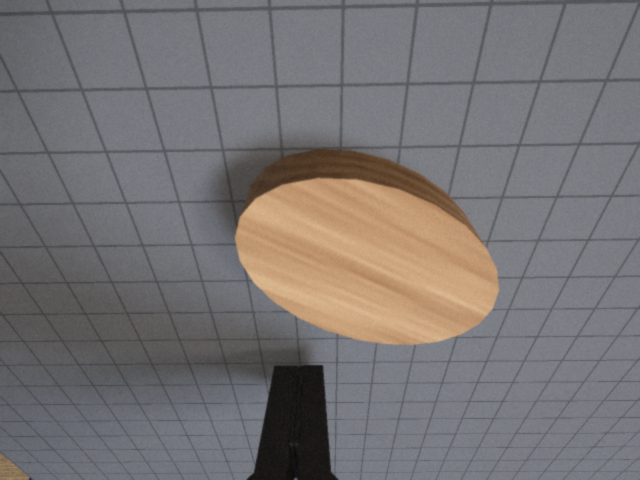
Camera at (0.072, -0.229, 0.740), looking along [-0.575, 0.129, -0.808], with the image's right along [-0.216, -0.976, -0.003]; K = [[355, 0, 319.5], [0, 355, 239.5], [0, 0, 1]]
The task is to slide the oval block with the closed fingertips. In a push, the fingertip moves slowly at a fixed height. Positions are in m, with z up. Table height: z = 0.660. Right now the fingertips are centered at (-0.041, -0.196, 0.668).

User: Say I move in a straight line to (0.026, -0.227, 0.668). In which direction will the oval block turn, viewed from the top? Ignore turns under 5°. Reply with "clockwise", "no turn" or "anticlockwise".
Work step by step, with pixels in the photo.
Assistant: The push goes from (300, 384) to (354, 215).
In the photo, it goes mostly up.
The center of mass is at (370, 256).
The push's line passes left of the center of mass.
Pushing up, left of the center of mass, turns it clockwise.
Answer: clockwise
